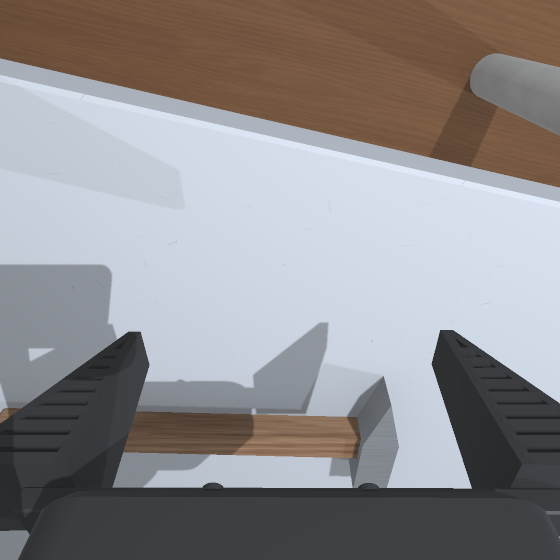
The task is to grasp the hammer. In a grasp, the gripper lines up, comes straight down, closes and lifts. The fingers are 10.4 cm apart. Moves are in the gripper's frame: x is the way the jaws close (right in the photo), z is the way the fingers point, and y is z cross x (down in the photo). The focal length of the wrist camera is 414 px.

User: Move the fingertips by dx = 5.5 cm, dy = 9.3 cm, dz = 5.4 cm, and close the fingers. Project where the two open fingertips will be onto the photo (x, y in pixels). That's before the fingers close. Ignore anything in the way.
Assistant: (294, 401) and (471, 401)

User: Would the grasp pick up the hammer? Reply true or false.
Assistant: true

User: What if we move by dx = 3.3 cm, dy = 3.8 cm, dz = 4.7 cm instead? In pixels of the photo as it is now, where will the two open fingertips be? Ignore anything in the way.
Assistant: (250, 340) and (459, 339)

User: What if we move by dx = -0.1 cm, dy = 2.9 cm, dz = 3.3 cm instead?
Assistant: (174, 346) and (399, 345)
